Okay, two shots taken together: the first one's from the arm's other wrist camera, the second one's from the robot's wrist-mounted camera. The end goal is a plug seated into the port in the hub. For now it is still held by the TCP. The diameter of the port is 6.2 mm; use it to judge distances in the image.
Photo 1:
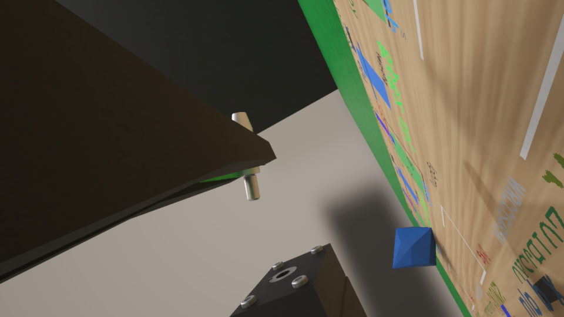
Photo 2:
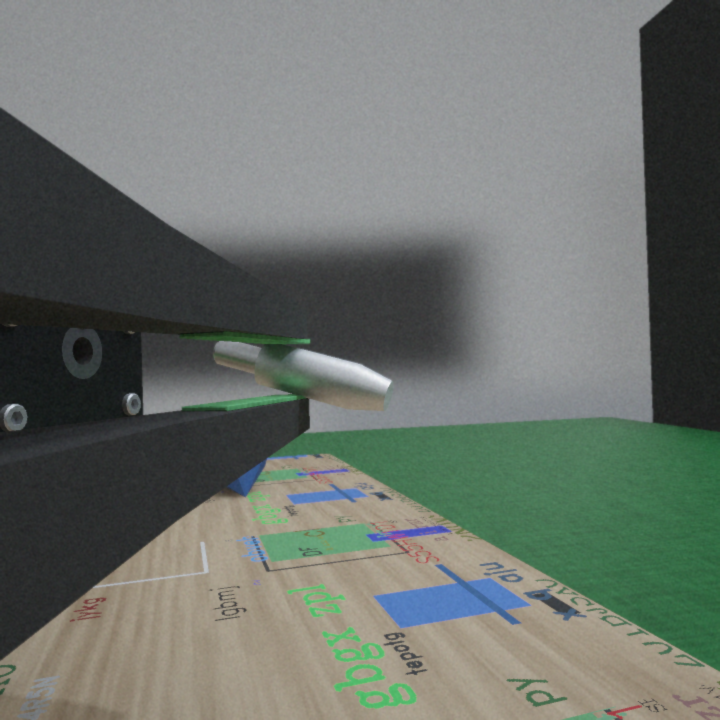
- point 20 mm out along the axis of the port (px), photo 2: (162, 347)
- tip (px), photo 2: (218, 350)
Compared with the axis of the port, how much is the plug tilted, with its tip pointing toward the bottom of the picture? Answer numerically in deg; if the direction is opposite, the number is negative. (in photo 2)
-16
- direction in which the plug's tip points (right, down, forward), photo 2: [-0.93, -0.24, 0.26]
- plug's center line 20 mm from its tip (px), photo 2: (305, 373)
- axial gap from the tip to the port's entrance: 31.7 mm
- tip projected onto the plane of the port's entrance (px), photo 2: (90, 355)
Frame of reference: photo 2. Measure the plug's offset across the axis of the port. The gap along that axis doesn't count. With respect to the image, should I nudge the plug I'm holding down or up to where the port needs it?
up
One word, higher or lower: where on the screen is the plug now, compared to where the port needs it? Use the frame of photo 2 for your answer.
lower
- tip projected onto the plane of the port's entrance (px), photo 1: (286, 271)
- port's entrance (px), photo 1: (283, 274)
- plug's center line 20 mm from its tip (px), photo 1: (246, 153)
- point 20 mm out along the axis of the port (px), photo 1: (262, 227)
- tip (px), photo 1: (254, 200)
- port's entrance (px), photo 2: (82, 351)
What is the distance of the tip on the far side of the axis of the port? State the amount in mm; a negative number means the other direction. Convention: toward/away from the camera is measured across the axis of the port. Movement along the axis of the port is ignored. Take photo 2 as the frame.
2.2
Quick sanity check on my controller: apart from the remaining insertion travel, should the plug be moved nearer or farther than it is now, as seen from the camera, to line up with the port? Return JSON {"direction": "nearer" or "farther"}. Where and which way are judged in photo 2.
{"direction": "nearer"}
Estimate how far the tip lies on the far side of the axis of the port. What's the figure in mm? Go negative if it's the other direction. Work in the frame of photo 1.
1.7
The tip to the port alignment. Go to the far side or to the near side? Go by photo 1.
near side
